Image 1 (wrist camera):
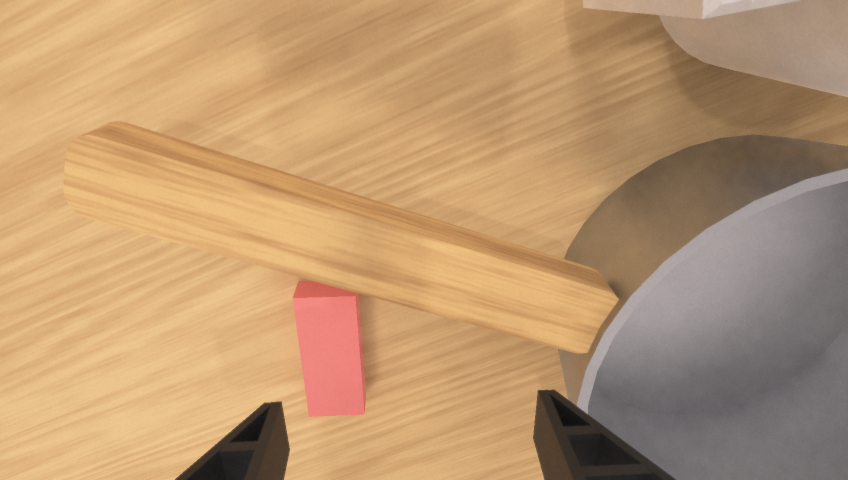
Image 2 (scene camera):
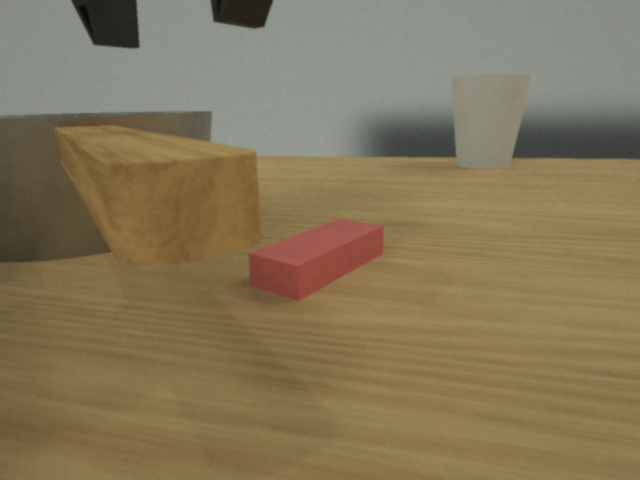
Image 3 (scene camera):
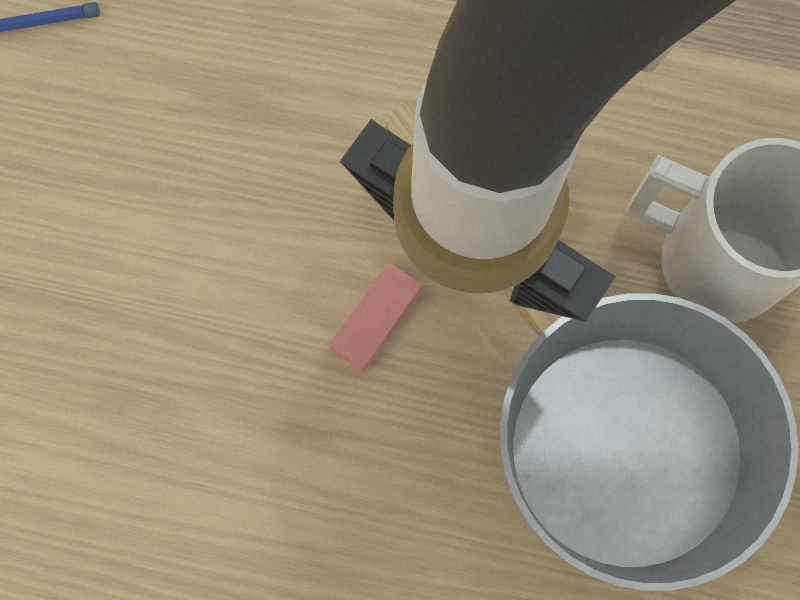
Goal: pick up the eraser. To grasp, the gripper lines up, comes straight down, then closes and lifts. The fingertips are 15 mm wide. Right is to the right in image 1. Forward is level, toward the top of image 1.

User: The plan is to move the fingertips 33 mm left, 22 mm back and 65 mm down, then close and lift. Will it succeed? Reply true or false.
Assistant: false

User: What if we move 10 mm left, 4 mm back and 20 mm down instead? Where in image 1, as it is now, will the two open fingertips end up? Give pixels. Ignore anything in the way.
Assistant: (266, 384) and (483, 375)

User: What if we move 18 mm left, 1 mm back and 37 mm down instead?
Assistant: (248, 337) and (446, 329)

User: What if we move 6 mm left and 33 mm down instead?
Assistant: (287, 343) and (489, 334)

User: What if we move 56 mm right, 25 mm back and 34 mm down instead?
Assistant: (491, 399) and (674, 391)

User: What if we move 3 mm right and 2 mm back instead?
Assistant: (301, 432) and (548, 420)

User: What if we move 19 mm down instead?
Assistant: (299, 374) and (519, 364)
